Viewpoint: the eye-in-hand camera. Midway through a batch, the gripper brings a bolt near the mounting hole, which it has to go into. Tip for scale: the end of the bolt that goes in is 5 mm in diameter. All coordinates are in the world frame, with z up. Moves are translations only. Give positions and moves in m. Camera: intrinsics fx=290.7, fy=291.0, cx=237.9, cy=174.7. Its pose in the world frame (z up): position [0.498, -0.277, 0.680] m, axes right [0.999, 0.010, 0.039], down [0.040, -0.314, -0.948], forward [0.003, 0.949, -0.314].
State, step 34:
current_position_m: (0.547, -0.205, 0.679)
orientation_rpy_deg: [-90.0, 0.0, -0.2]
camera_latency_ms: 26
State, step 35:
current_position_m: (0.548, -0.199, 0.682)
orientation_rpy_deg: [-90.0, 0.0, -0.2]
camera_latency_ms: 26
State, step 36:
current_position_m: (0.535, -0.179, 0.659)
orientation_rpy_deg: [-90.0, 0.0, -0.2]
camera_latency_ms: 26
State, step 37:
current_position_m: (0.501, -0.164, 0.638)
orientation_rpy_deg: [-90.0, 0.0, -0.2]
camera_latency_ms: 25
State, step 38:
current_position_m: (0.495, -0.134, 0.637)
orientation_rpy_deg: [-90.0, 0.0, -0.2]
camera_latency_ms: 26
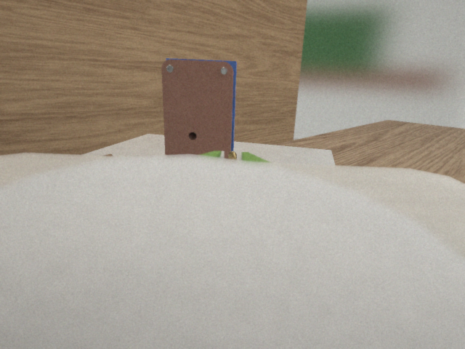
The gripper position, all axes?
(0.495, -0.134, 0.637)
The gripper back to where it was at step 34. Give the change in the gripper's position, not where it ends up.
(0.052, -0.071, 0.042)
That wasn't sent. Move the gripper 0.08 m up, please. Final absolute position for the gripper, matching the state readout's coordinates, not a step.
(0.495, -0.134, 0.717)
